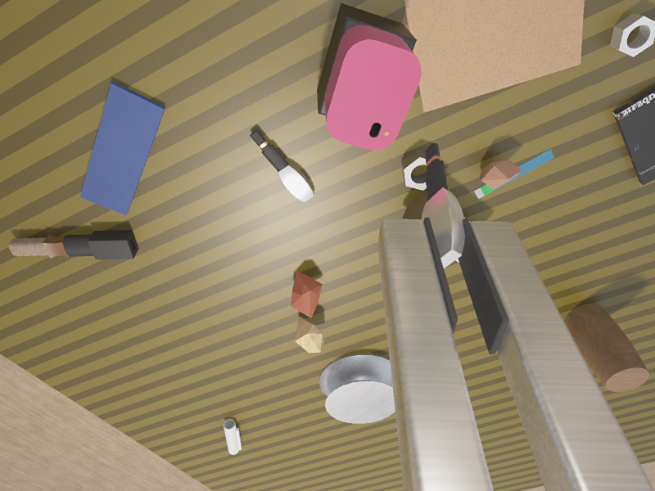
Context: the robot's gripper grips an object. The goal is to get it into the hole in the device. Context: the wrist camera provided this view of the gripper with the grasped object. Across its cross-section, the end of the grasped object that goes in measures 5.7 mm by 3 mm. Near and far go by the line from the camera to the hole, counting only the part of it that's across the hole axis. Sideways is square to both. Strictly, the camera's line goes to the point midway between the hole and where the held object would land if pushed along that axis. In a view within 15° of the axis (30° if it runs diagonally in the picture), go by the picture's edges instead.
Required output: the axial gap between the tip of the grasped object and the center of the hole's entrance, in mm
29.0
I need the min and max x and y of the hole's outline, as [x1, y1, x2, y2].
[369, 123, 380, 137]
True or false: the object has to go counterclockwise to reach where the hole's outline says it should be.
True.
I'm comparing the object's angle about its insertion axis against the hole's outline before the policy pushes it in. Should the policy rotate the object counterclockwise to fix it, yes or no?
Yes.
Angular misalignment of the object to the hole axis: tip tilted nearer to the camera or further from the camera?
Nearer
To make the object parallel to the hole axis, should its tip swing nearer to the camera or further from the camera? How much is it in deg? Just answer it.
5° further
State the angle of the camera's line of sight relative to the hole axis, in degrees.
24
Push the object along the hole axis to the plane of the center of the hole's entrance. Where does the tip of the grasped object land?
(415, 118)
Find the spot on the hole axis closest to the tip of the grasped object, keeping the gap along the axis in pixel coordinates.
(385, 162)
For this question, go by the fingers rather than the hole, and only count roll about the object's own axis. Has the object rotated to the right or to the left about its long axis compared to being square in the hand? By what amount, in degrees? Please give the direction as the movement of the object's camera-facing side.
31° right
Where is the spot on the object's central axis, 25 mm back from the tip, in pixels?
(437, 195)
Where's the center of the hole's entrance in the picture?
(375, 130)
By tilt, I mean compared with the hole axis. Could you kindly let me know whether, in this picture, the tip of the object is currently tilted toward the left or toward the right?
The tip is tilted toward the right.
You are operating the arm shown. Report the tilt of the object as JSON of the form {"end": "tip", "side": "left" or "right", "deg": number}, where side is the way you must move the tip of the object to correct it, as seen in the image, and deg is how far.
{"end": "tip", "side": "left", "deg": 10}
